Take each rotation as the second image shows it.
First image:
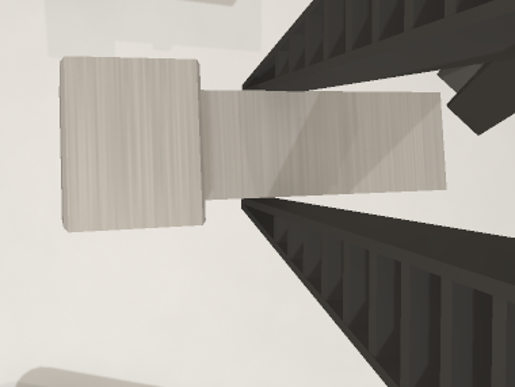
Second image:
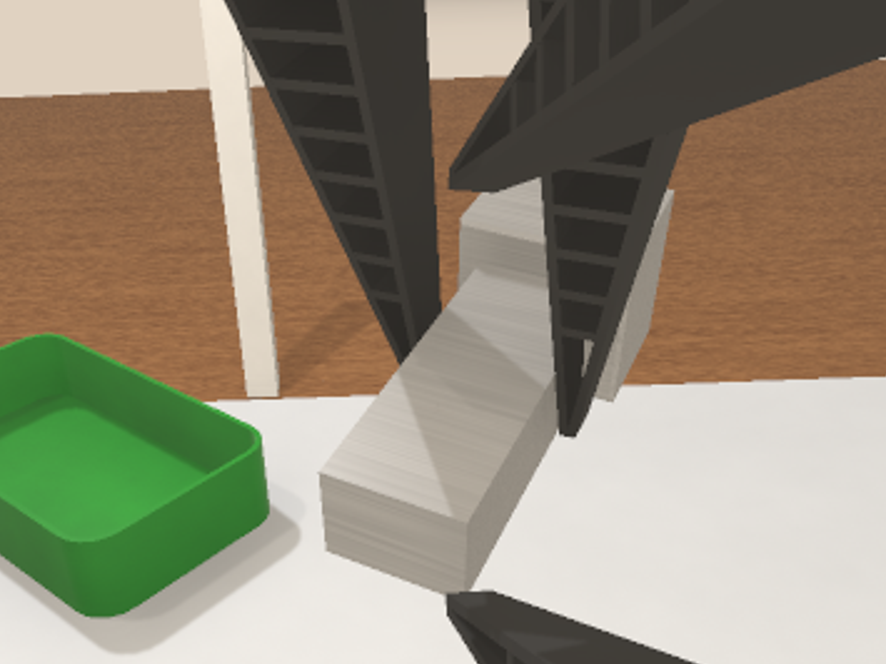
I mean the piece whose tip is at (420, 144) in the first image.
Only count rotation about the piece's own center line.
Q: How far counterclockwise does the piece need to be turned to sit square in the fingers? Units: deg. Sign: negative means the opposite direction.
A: 5
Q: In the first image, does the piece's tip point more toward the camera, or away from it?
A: Away
